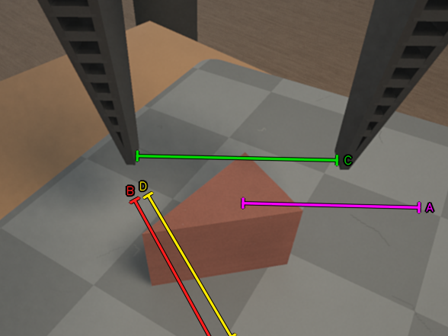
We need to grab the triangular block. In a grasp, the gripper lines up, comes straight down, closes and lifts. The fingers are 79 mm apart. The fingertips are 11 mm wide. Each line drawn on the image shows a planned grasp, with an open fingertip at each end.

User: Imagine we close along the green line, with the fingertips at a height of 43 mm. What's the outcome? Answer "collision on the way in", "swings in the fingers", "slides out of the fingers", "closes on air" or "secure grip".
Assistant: closes on air
